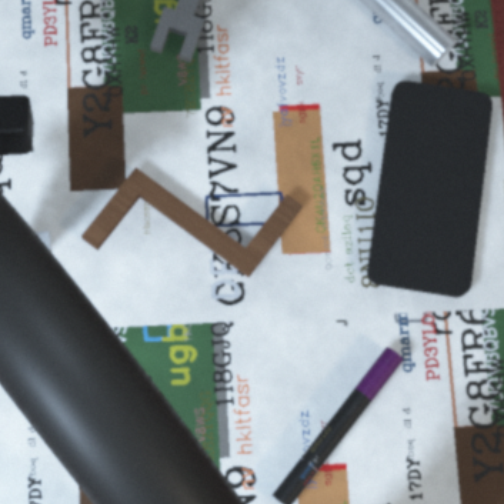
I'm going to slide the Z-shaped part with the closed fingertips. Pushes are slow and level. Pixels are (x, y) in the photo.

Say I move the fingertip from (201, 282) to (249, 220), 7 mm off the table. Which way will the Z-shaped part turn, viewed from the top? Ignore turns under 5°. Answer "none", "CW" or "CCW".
CCW
